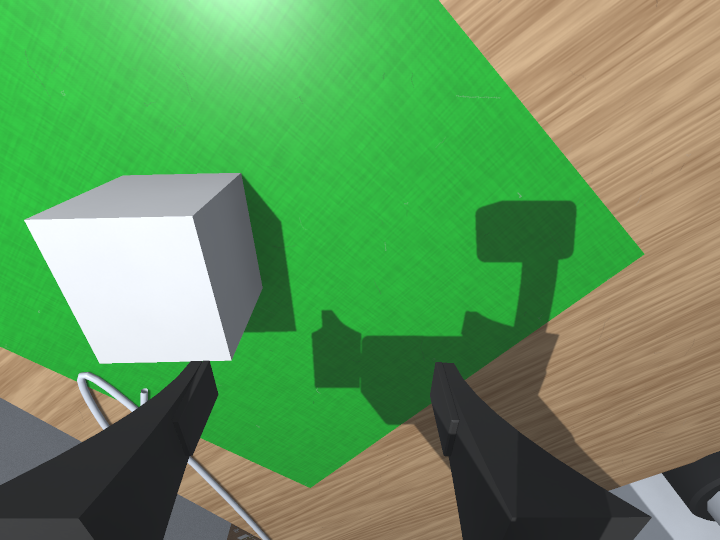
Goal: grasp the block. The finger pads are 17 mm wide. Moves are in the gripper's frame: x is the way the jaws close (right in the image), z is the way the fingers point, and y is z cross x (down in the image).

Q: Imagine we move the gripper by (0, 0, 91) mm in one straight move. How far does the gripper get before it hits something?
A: About 57 mm

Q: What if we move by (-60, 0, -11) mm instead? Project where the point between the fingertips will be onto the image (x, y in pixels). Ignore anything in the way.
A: (135, 402)

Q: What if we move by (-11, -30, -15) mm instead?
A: (277, 341)
